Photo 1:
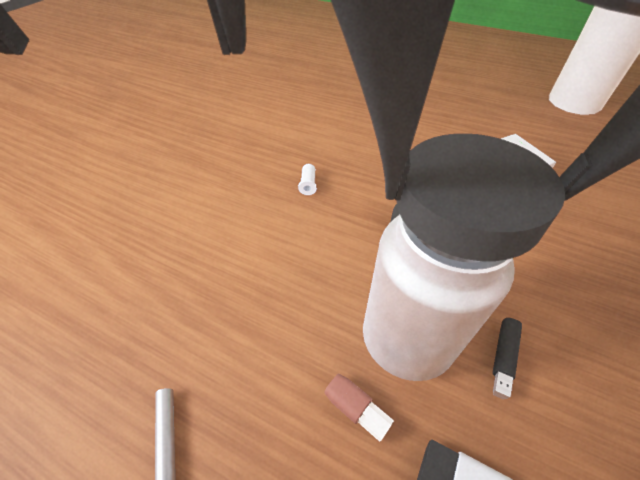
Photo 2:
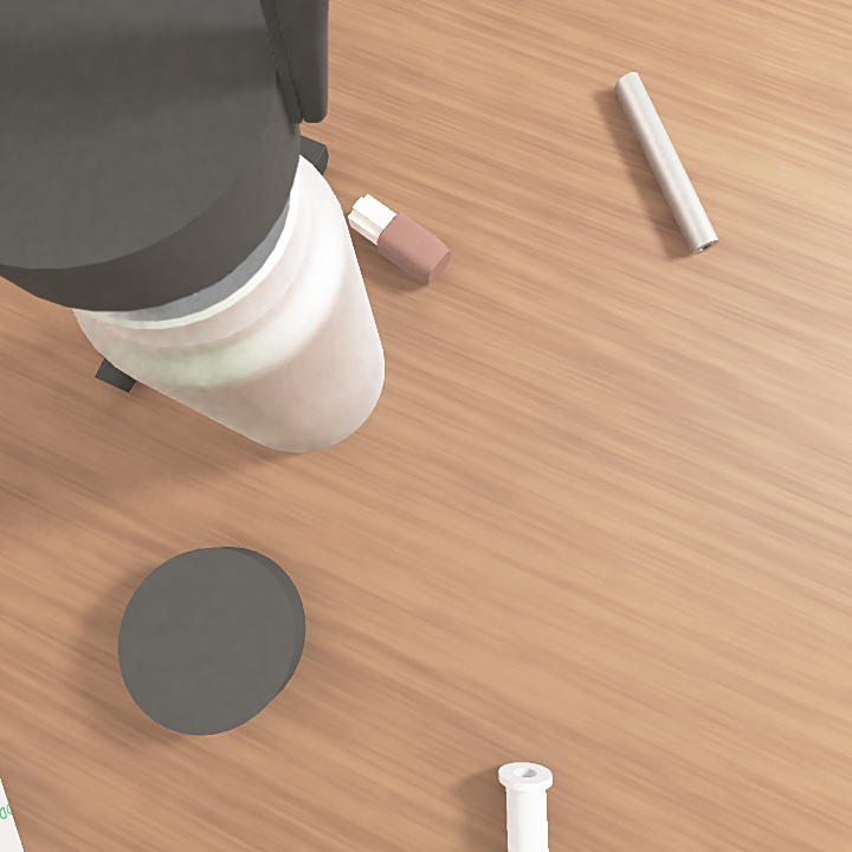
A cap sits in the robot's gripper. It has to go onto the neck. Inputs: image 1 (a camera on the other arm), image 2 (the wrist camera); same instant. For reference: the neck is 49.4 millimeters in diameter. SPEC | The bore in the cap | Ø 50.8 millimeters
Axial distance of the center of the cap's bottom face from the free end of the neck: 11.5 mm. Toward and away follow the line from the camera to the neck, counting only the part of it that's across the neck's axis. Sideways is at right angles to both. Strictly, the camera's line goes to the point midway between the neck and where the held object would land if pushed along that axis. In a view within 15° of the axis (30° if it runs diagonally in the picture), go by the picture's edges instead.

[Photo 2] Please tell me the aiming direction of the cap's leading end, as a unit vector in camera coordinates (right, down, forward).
[0.00, 0.17, 0.99]
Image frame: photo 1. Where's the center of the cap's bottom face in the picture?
[467, 206]
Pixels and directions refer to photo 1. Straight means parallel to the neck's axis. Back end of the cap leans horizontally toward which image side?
Left
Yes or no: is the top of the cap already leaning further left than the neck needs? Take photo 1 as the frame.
yes
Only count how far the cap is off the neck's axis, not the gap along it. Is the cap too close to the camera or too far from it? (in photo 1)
Too close
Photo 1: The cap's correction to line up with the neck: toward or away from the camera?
Away
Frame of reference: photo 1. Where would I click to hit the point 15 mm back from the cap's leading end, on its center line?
[479, 175]
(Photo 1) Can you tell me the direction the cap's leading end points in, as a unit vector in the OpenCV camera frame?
[0.03, 0.66, 0.75]
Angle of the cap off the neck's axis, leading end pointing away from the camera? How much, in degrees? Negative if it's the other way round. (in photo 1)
-1
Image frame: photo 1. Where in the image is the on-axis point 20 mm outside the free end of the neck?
[474, 188]
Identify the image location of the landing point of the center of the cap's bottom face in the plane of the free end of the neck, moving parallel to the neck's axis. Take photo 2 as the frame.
[162, 191]
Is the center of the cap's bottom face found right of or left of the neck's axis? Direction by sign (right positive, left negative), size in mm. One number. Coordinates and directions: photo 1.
0.4
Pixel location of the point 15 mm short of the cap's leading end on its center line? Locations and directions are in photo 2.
[70, 74]
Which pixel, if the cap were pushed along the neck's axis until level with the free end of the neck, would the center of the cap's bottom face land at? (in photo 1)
[458, 225]
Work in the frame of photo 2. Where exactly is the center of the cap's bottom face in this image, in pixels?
[127, 148]
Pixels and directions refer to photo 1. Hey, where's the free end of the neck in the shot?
[458, 223]
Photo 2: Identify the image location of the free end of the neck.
[160, 197]
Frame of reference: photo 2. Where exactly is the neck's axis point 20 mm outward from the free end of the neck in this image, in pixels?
[94, 115]
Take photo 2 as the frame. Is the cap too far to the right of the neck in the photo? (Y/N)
Y
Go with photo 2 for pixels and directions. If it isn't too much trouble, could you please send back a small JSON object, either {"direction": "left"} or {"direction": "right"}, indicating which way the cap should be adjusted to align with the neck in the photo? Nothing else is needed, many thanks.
{"direction": "left"}
